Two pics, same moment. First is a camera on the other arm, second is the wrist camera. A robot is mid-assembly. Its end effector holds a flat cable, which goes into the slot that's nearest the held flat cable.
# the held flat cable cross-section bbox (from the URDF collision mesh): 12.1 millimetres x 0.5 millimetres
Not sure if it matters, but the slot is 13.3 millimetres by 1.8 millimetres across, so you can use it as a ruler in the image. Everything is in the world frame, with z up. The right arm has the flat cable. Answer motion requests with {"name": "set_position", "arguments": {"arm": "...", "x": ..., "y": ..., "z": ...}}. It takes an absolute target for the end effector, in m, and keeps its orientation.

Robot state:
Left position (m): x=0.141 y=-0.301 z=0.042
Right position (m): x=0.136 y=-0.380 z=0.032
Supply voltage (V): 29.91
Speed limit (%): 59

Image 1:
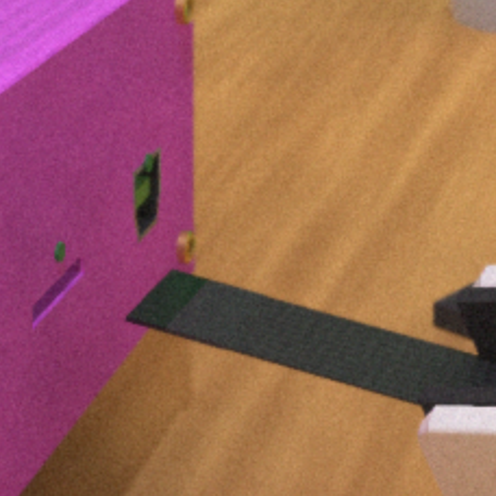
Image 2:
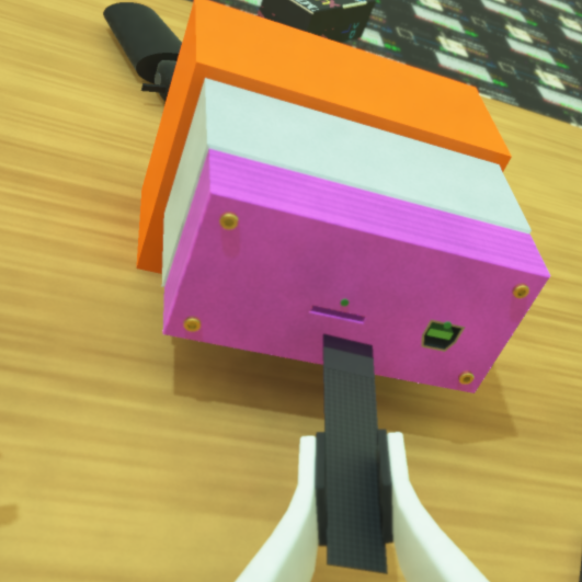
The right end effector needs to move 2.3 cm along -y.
{"name": "set_position", "arguments": {"arm": "right", "x": 0.136, "y": -0.403, "z": 0.032}}
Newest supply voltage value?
29.91 V
